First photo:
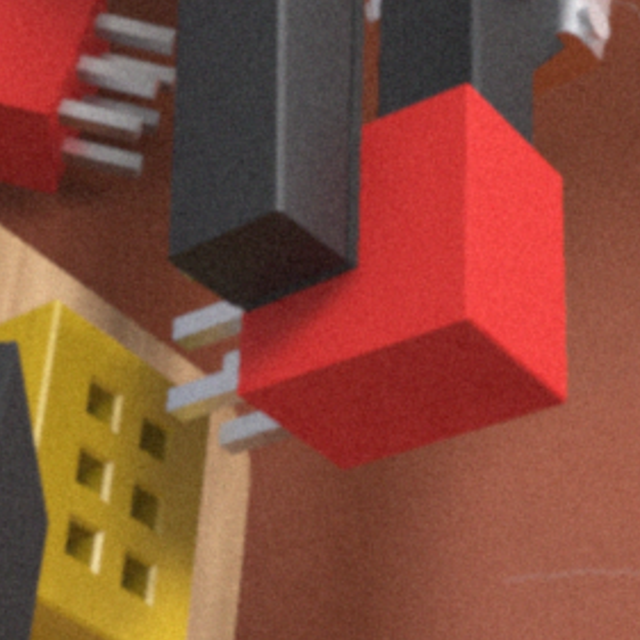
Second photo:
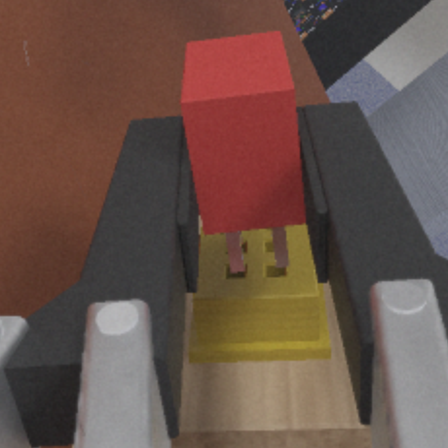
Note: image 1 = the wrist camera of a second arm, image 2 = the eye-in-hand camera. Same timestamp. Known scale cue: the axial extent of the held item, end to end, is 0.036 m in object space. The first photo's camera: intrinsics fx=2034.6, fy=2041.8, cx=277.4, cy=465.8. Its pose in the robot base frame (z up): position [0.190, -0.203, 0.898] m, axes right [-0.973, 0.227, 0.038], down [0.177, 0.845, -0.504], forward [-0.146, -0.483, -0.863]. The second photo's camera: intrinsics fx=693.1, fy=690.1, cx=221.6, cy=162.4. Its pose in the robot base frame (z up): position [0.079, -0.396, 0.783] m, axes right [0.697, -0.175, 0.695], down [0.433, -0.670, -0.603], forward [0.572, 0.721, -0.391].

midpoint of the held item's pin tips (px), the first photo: (206, 353)
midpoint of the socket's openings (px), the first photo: (121, 489)
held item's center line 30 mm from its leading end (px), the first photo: (462, 262)
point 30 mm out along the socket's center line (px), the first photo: (360, 405)
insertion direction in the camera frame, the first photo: [-0.78, 0.26, 0.57]
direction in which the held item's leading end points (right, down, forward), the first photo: [-0.80, 0.25, 0.54]
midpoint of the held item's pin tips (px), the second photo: (257, 238)
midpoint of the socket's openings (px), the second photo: (255, 246)
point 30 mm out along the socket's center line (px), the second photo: (245, 120)
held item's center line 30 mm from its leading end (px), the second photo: (239, 95)
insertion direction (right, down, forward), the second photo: [0.09, 0.86, 0.50]
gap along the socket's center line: 10.8 mm
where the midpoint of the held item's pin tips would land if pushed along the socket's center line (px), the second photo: (260, 282)
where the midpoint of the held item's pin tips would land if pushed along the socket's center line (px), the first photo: (127, 383)
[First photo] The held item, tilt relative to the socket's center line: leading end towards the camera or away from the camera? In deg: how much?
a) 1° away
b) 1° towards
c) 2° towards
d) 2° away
c
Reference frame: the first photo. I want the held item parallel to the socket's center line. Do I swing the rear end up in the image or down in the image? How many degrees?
up, 2°
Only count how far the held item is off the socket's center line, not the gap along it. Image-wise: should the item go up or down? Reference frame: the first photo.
Down
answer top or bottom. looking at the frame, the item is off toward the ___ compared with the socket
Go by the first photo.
top
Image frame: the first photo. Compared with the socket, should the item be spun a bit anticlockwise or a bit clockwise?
clockwise
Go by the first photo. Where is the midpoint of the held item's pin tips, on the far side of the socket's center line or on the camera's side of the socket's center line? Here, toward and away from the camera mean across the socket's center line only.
far side
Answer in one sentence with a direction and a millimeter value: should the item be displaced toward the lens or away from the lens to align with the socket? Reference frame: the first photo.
It should be displaced 6.9 mm toward the lens.
